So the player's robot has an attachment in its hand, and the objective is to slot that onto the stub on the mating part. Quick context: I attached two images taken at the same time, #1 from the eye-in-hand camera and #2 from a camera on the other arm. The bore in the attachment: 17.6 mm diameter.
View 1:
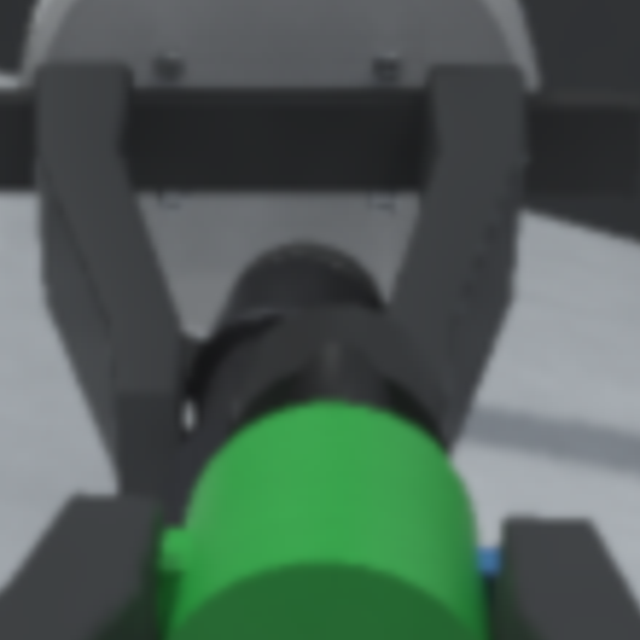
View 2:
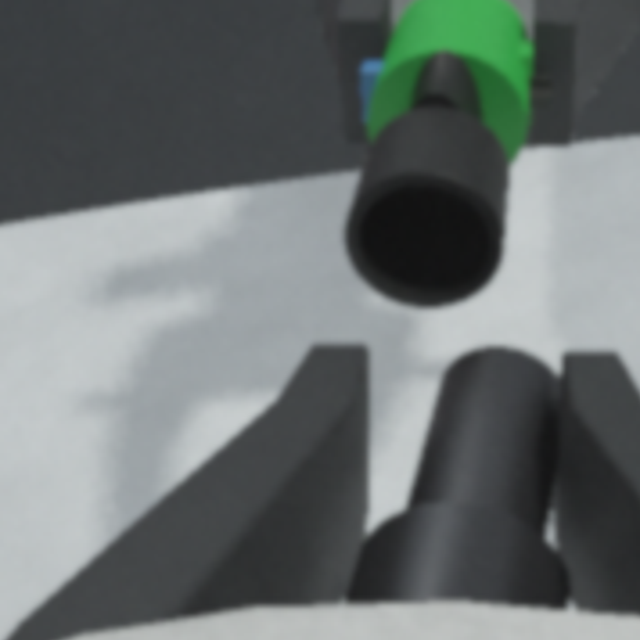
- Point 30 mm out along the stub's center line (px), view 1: x=191, y=605

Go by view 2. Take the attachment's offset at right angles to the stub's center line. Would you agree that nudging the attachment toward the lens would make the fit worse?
Yes
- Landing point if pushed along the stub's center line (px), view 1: x=349, y=368
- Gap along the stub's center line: 11.1 mm
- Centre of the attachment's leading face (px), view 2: x=423, y=243
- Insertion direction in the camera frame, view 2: [-0.15, 0.58, -0.80]
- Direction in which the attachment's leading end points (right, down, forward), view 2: [-0.06, 0.59, -0.81]
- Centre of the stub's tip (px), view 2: x=502, y=397
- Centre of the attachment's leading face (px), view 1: x=339, y=402
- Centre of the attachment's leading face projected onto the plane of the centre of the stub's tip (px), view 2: x=407, y=289

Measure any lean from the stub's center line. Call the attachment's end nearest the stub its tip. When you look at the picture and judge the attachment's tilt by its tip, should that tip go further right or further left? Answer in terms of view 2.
The tip should go further left.

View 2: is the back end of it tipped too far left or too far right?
left
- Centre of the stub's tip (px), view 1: x=237, y=490
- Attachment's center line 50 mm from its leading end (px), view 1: x=329, y=613
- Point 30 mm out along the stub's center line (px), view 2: x=527, y=273
